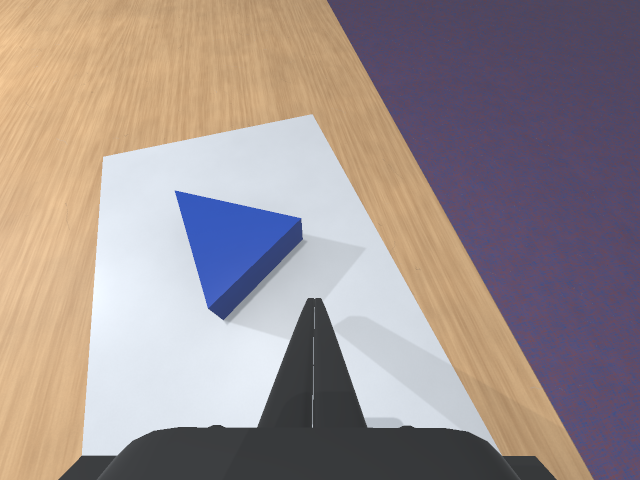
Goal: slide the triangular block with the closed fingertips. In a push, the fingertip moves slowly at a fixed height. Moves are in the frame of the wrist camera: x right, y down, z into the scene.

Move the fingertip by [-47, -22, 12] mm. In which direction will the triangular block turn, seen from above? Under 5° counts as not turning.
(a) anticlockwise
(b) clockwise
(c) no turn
b

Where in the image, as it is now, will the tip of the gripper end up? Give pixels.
[243, 269]

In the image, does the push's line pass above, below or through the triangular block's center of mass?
Below it

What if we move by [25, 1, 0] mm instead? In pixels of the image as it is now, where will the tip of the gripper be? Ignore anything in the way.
[355, 310]
